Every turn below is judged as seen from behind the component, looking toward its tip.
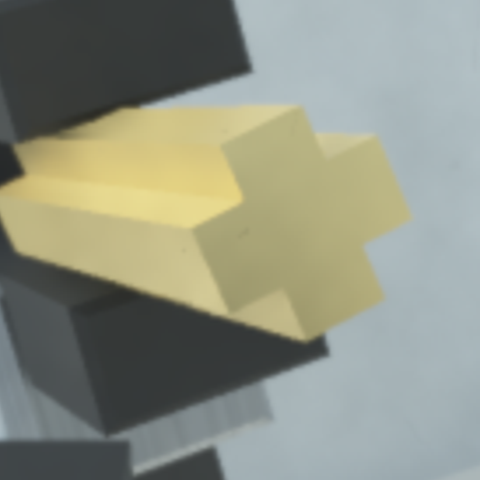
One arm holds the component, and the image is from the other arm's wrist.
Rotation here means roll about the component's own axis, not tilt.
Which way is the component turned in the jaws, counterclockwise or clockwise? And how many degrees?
Clockwise, 8°

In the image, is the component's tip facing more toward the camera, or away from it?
Toward
